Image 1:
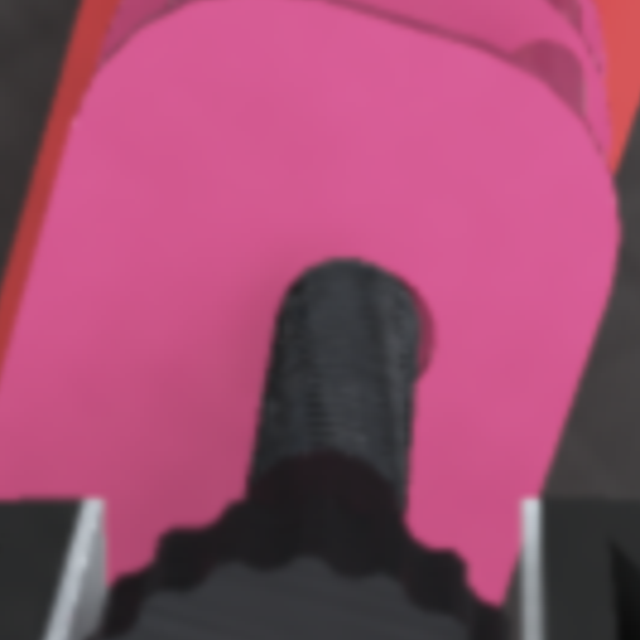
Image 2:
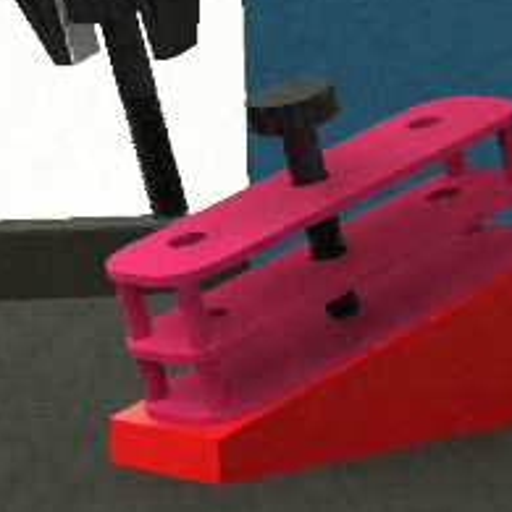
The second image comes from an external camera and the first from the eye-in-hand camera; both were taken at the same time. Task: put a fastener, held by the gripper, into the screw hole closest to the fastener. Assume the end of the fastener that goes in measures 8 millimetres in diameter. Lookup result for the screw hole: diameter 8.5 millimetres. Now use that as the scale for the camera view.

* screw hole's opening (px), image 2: [187, 239]
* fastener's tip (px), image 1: [348, 323]
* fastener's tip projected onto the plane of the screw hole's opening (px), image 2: [179, 246]
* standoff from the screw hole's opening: 7.2 mm
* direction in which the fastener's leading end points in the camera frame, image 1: [0.00, -0.38, 0.93]
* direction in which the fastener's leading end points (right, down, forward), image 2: [0.19, 0.93, 0.31]
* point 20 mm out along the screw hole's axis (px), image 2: [163, 150]
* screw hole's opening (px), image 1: [360, 336]
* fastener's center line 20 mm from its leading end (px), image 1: [330, 469]
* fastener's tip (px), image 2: [171, 214]
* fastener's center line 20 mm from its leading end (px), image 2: [146, 123]
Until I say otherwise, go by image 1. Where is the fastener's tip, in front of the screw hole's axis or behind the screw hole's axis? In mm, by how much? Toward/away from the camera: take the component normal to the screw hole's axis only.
3.4 mm in front
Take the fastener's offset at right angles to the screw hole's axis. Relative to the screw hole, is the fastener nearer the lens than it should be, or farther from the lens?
Nearer
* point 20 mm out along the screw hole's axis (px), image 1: [345, 477]
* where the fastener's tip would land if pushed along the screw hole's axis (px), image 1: [353, 277]
